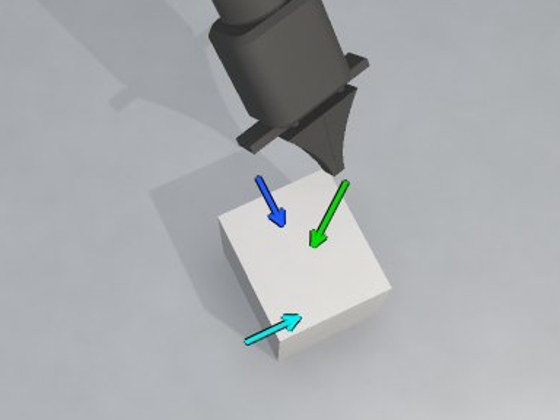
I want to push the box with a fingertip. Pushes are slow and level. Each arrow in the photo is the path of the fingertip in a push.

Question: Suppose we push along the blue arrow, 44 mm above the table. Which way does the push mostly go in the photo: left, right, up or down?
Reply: down

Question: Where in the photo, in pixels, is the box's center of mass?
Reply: [301, 268]

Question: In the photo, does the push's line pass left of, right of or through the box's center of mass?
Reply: Through it

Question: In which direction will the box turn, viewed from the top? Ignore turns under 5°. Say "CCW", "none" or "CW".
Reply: none
